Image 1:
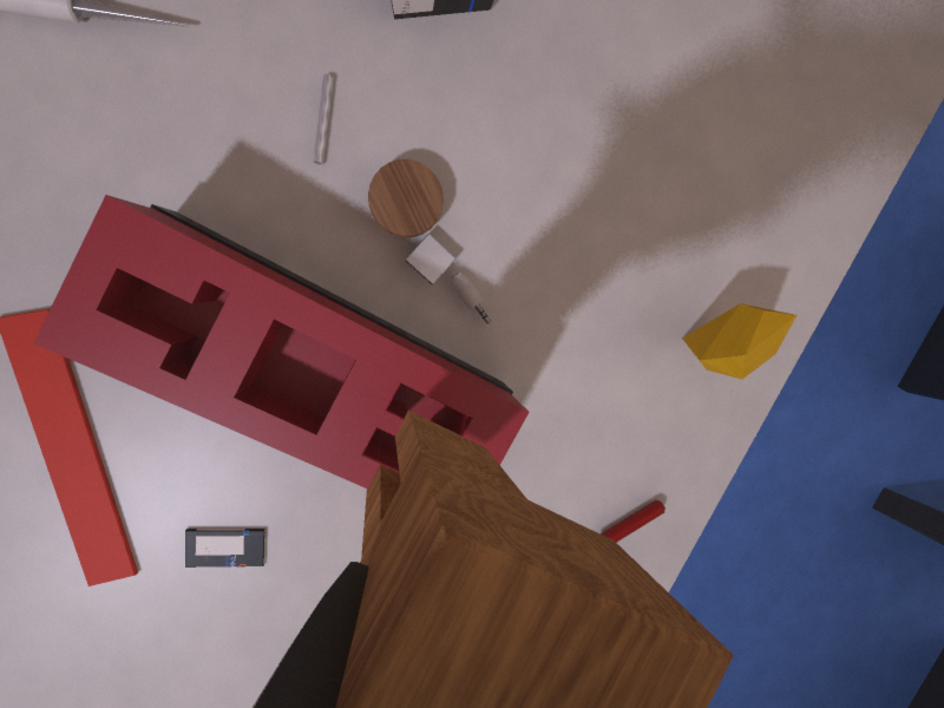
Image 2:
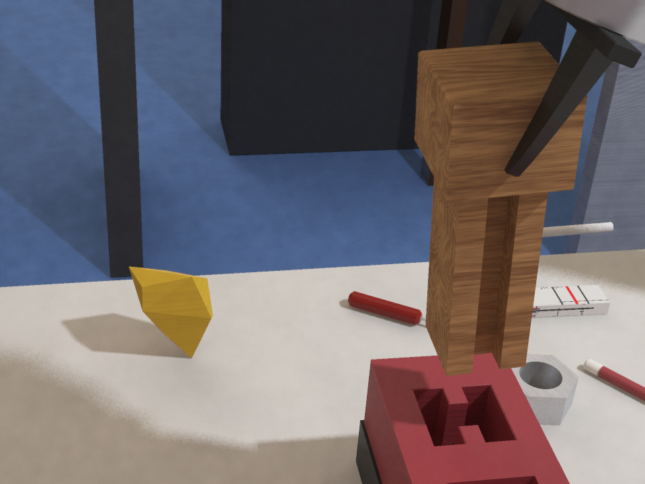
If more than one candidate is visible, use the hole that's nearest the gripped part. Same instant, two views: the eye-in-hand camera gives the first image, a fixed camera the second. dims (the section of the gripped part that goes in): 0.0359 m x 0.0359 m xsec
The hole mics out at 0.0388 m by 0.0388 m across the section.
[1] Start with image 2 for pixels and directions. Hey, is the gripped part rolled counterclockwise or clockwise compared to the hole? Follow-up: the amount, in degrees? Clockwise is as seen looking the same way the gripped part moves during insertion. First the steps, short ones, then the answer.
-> Across its tip, its midline runs from [435, 350] to [512, 340]
Matched to the hole, that would run from [435, 350] to [512, 340]
So it's rolled about 0°
Final answer: 0 degrees

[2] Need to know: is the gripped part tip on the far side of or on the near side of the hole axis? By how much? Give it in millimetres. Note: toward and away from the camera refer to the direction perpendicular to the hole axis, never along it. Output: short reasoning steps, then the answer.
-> Image 2: tip at [474, 345], hole at [463, 413]
Image 1: tip at [427, 468], hole at [418, 436]
Let g be the gap along the axis, d the offset away from image 2's camera, and s the offset to the right in image 2
s ≈ -0.6 mm
In image 2 it looks 30.9 mm out along the axis: 0.76 g + 0.65 d = 30.9
In image 1 it looks 13.5 mm out along the axis: 0.31 g + 0.83 d + 0.47 s = 13.5
Solving: g = 38.9 mm, d = 2.1 mm
Final answer: far side, 2.1 mm

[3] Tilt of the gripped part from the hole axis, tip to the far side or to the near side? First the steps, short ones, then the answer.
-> Tip at [474, 345]
50 mm back along its center line: [482, 254]
If it were straight, that would be at [490, 252]
The difference has a component of 2.8 px to the near side
At about 1.23 px/mm, that's 2.8 / 1.23 = 2.3 mm
Its back end leans asin(2.3 / 50) = 3° that way, so its tip points to the far side
Final answer: far side
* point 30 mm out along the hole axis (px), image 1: [421, 458]
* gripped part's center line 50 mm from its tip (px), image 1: [442, 517]
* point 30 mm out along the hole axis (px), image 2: [472, 363]
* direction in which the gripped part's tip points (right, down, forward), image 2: [0.01, 0.83, 0.56]
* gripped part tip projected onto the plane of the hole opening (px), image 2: [462, 410]
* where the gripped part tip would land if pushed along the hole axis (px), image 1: [421, 438]
